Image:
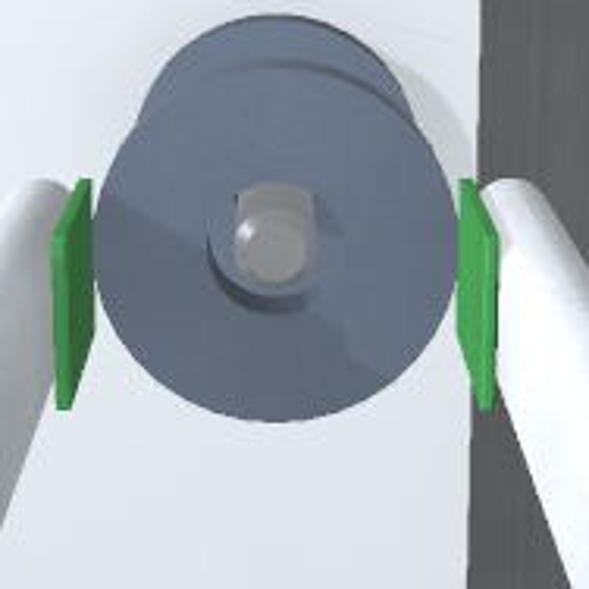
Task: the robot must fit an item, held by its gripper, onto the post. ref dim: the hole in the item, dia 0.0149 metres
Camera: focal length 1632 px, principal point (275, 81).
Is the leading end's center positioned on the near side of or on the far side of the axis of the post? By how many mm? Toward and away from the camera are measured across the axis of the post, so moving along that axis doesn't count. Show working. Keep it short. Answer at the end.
Leading end at (275, 233), post at (275, 252)
Gap along the axis ≈ 0.2 mm
Pushed straight on, it lands at (275, 232)
Its miss has a component of 19.7 px to the near side
Scale that way ≈ 8.58 px/mm
Offset = 19.7 / 8.58 = 2.3 mm
Answer: 2.3 mm to the near side
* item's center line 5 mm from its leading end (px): (275, 246)
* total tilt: 0 deg
